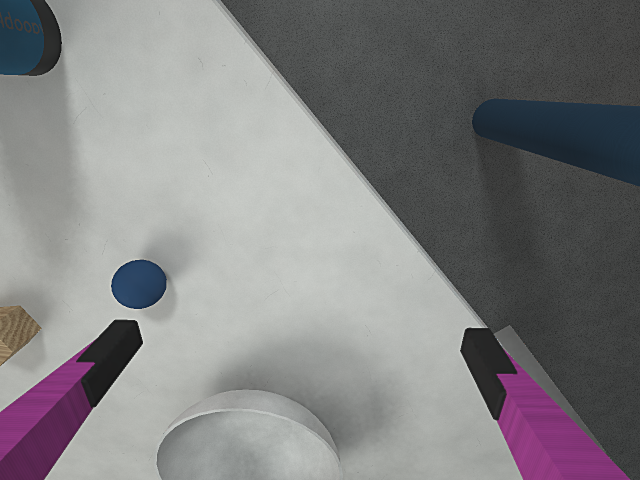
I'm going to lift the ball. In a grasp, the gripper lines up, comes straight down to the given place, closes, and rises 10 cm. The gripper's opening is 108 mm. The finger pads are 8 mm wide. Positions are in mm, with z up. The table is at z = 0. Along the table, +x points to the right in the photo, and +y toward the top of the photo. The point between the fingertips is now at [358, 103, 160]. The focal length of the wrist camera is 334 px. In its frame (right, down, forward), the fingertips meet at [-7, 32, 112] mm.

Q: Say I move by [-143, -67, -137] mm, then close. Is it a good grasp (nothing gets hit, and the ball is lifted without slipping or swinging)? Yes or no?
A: Yes

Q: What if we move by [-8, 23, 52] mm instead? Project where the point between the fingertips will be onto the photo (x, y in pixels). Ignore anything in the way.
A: [222, 435]

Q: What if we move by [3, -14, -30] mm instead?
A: [314, 316]

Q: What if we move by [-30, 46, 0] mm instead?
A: [189, 202]

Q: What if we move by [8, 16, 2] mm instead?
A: [322, 298]

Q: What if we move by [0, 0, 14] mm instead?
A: [295, 366]

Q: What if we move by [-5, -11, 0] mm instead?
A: [286, 359]
